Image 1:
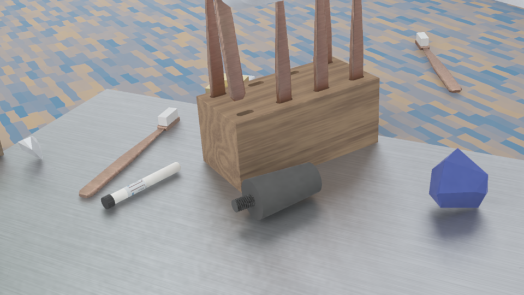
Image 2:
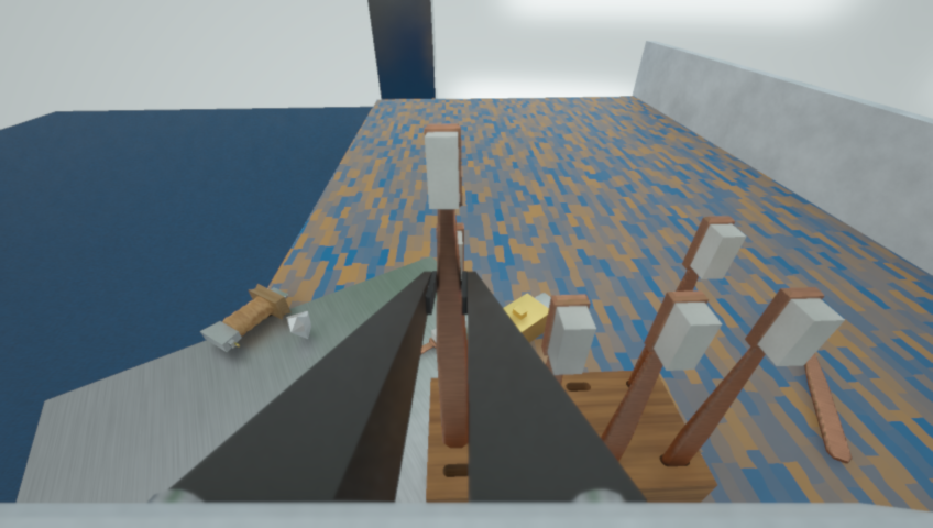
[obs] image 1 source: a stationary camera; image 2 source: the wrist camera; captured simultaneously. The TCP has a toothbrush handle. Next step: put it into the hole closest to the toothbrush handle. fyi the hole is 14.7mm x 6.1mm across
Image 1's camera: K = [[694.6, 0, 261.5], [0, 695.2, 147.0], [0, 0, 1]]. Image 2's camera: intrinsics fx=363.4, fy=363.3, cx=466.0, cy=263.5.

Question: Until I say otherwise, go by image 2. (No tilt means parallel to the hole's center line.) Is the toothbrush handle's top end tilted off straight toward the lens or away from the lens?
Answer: Away from the lens, 10 degrees.

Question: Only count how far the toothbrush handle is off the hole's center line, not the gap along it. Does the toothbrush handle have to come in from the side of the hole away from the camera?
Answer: Yes

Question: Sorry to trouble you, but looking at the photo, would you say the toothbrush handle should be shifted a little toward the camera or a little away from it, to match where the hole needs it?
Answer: toward

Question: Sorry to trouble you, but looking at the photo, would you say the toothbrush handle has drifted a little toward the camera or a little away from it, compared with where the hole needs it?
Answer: away
